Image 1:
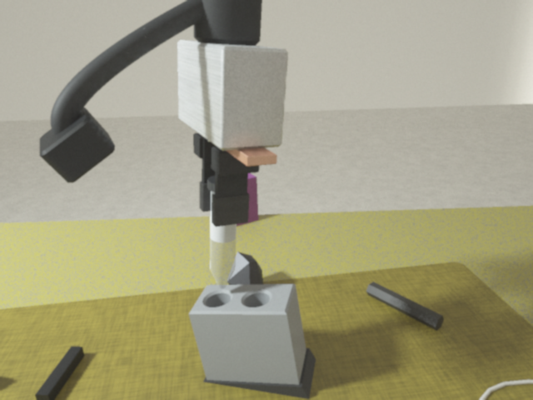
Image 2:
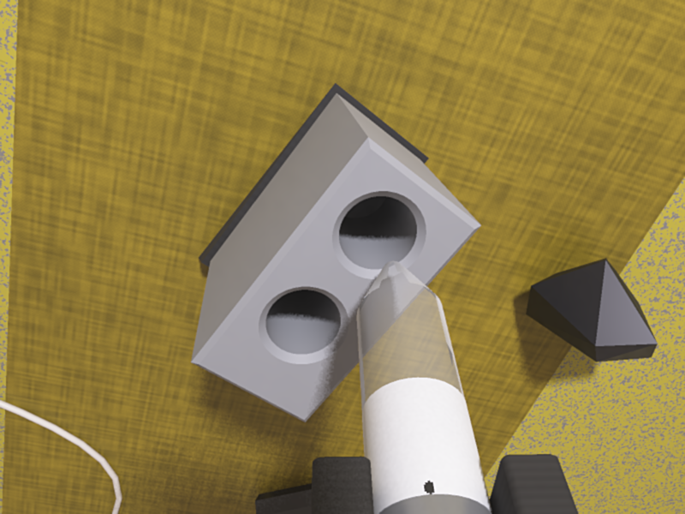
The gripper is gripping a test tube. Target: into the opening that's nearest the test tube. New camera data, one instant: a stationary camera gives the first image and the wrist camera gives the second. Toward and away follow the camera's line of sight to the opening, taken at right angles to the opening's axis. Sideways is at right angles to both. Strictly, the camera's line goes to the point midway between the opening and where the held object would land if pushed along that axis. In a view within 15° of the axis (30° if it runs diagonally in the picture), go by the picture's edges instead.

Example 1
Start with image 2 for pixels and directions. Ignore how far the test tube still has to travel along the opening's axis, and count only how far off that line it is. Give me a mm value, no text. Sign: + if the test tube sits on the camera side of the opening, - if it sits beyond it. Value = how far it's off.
-6.6
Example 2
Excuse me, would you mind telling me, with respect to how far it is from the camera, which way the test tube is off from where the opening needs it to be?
Too far from the camera
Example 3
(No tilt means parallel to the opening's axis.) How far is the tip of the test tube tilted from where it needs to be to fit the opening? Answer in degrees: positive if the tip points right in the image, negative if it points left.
+10°
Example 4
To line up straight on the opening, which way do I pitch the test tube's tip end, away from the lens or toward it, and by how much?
Away from the lens, 8°
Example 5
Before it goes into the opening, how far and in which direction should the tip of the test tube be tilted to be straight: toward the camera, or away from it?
8° away from the camera
